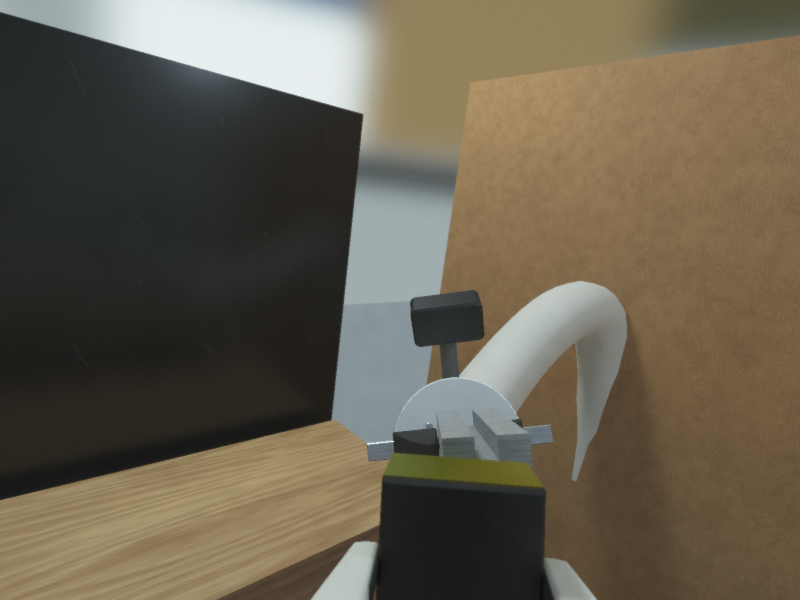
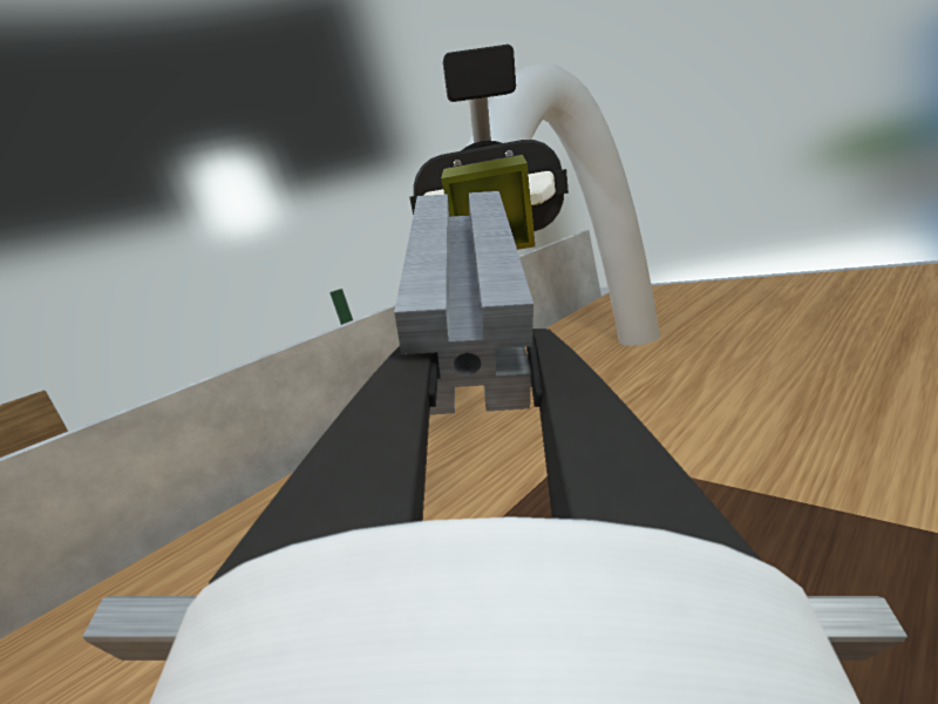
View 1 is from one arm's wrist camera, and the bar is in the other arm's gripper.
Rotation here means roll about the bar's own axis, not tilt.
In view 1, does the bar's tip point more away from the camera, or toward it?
toward

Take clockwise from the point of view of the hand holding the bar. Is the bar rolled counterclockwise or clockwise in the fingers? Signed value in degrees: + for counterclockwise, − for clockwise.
3

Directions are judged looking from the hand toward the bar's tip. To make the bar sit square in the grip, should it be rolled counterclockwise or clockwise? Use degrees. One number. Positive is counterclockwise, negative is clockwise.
-3
